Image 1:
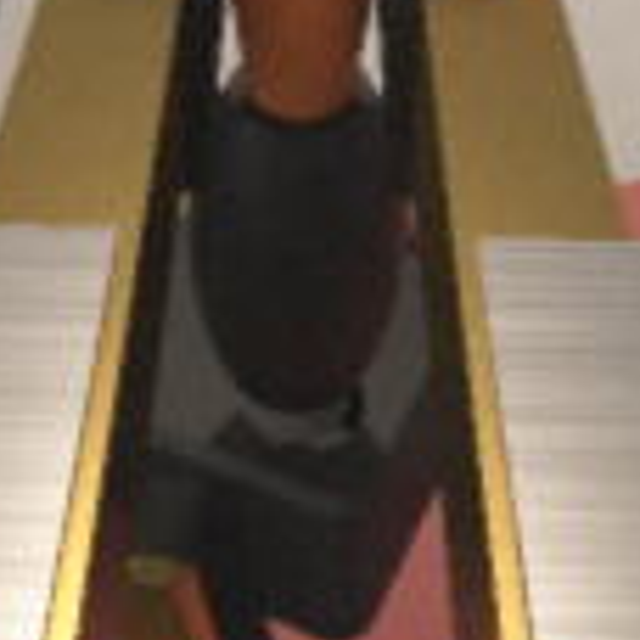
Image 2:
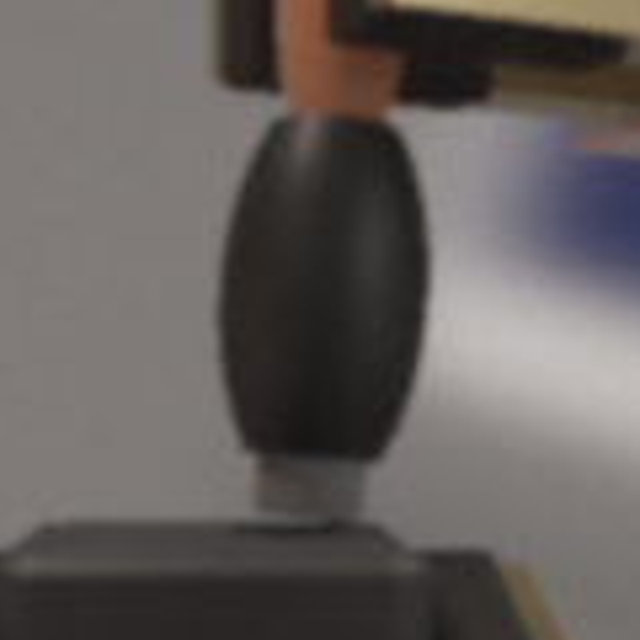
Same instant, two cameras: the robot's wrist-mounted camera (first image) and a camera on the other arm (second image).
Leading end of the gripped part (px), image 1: [293, 398]
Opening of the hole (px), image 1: [305, 400]
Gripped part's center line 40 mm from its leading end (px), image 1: [300, 60]
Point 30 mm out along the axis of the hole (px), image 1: [311, 138]
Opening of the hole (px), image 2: [290, 529]
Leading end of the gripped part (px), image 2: [307, 515]
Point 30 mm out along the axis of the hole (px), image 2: [290, 216]
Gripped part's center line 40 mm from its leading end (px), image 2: [337, 101]
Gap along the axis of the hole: 1.4 mm
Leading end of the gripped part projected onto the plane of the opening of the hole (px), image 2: [307, 530]
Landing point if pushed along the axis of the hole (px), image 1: [293, 410]
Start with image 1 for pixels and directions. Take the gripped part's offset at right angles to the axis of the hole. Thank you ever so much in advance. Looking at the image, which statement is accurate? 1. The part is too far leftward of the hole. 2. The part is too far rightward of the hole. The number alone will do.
1
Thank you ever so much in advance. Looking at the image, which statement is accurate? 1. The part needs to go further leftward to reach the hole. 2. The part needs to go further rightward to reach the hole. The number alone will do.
2
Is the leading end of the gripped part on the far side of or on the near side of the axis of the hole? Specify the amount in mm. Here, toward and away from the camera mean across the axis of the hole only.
Near side, 1.2 mm
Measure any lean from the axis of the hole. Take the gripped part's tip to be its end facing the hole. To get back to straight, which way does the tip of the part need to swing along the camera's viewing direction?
Toward the camera
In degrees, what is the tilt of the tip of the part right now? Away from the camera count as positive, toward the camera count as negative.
+5°
